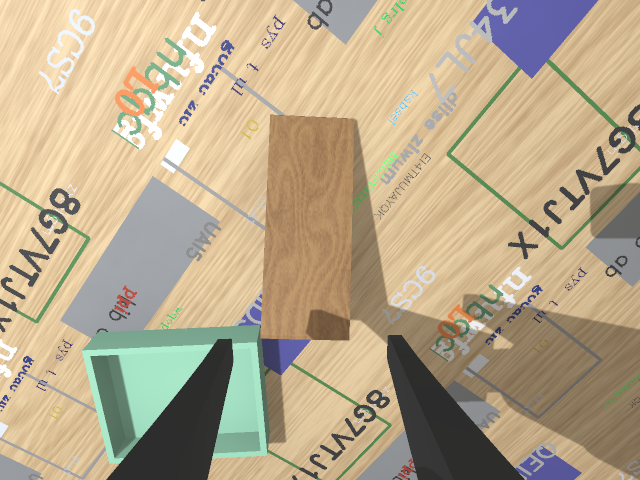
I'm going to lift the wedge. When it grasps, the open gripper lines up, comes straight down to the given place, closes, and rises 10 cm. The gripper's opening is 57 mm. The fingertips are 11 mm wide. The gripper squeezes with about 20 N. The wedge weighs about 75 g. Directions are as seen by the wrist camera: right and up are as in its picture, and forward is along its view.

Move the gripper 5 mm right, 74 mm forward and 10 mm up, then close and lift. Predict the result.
A finger hits the wedge on the way in.

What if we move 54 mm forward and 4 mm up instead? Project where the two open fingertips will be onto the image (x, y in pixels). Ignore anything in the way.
(255, 313) and (370, 311)

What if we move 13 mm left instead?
(197, 349) and (352, 345)

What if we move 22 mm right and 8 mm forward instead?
(292, 344) and (439, 340)

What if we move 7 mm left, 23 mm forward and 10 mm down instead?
(228, 358) and (363, 355)

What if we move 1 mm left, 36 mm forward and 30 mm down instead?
(247, 394) and (372, 391)

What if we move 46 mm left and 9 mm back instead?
(96, 355) and (261, 351)

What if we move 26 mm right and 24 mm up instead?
(303, 285) and (457, 282)

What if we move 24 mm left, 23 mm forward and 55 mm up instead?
(187, 205) and (322, 203)
